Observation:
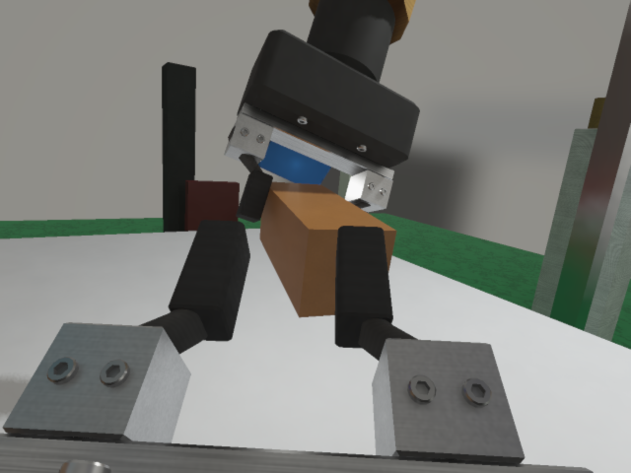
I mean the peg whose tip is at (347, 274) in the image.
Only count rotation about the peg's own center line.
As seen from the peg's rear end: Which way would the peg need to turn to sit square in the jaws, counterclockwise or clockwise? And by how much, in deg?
Counterclockwise, 17°

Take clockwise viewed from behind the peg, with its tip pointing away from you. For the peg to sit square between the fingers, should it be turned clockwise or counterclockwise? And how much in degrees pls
Counterclockwise, 17°

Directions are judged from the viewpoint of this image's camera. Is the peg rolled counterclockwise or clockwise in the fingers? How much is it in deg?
Counterclockwise, 17°

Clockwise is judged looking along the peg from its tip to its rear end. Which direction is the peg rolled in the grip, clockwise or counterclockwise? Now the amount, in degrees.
Counterclockwise, 17°
